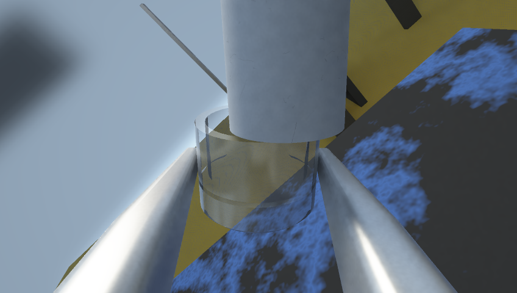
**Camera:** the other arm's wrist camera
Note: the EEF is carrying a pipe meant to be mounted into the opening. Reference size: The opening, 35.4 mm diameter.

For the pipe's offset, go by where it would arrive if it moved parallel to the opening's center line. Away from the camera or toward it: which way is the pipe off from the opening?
toward
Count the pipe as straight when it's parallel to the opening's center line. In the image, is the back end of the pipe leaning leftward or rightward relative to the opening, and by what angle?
Leftward, 2.8°
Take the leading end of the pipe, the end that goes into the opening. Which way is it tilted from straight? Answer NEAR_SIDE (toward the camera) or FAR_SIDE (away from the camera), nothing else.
NEAR_SIDE
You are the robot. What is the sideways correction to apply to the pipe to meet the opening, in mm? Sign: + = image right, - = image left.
-9.2 mm
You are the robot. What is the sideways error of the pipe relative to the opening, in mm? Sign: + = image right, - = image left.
+9.2 mm
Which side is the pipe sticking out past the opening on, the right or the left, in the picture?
right
